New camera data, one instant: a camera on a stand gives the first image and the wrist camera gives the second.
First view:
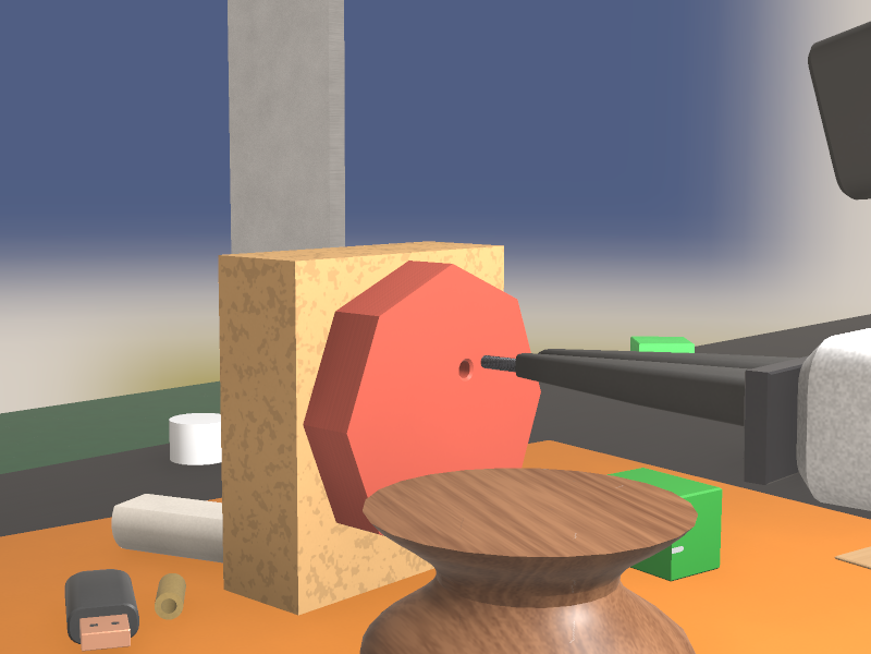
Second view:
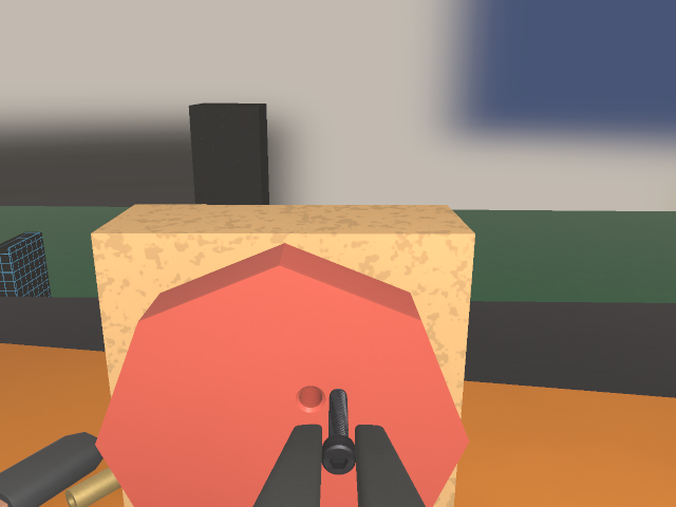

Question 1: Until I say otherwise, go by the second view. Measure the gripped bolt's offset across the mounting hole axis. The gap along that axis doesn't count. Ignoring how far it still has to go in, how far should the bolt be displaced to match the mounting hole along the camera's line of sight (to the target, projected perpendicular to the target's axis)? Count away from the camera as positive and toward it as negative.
+1.9 mm

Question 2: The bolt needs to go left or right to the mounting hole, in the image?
Left

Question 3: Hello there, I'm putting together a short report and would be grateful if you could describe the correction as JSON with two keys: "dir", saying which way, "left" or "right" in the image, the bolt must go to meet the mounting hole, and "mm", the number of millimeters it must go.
{"dir": "left", "mm": 6.0}

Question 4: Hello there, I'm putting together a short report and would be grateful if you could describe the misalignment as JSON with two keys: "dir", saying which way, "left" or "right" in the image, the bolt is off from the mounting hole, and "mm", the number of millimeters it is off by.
{"dir": "right", "mm": 6.0}
